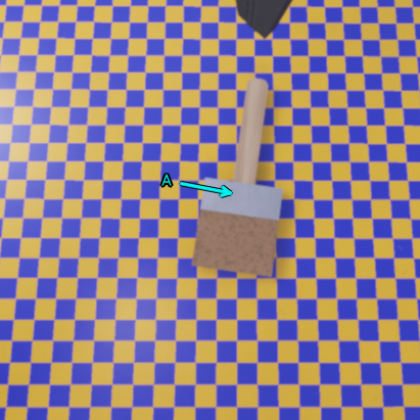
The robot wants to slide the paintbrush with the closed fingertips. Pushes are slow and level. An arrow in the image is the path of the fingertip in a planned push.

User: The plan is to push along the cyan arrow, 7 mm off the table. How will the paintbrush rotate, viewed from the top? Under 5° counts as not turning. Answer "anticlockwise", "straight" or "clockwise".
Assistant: straight
